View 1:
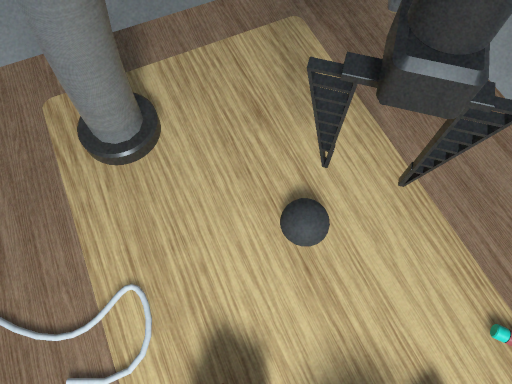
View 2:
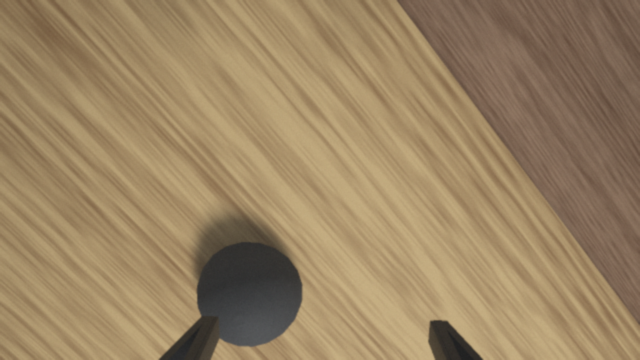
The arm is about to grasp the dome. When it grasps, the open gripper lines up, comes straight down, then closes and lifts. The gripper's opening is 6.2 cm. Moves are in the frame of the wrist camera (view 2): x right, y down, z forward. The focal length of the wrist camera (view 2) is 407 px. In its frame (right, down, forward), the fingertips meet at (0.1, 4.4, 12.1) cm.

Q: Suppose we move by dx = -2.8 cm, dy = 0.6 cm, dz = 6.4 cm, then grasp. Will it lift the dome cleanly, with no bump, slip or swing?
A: No.
